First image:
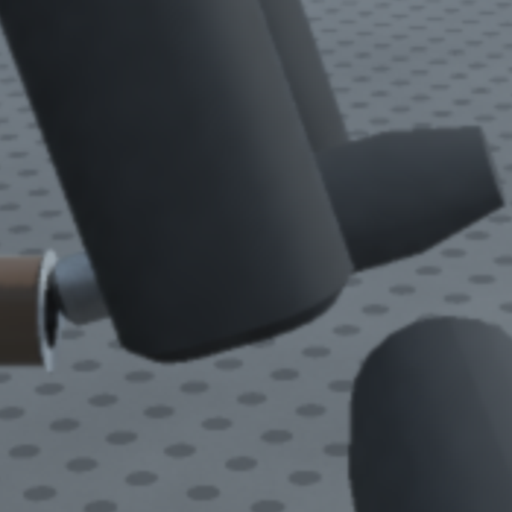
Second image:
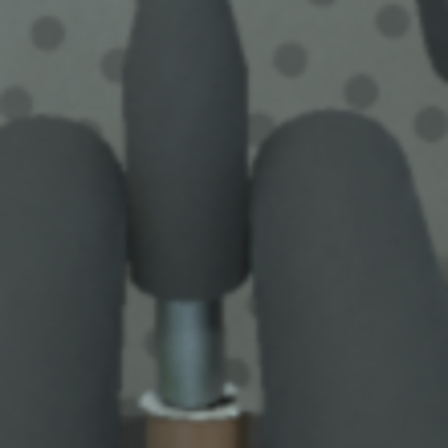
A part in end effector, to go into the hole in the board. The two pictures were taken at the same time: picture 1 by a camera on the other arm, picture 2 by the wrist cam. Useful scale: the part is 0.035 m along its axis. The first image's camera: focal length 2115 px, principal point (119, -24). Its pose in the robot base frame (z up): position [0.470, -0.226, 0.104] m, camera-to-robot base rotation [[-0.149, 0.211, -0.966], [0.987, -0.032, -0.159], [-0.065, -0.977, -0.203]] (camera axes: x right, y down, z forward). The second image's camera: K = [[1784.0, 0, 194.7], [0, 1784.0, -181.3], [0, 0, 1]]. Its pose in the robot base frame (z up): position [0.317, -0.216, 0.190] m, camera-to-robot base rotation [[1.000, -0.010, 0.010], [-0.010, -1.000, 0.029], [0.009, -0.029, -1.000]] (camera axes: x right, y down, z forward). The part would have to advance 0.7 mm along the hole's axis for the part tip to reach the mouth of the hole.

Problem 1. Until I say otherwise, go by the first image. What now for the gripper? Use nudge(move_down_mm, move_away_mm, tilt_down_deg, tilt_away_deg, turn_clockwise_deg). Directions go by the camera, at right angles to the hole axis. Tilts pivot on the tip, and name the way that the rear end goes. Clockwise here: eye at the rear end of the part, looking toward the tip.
nudge(1.2, -0.2, 15, 5, 0)
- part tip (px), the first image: (59, 294)
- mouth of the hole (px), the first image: (50, 310)
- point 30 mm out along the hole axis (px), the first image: (441, 308)
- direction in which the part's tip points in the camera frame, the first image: [-0.93, 0.31, 0.20]
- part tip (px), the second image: (191, 396)
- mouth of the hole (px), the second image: (199, 400)
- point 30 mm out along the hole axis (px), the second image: (195, 25)
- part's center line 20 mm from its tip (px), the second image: (186, 165)
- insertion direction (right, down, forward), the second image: [0.01, 1.00, -0.03]
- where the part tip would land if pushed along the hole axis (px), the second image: (191, 404)
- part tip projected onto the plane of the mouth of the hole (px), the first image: (51, 295)

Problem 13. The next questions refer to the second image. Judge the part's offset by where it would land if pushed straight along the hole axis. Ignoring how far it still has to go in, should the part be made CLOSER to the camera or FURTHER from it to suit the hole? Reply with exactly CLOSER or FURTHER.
FURTHER

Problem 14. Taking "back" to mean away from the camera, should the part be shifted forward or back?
back
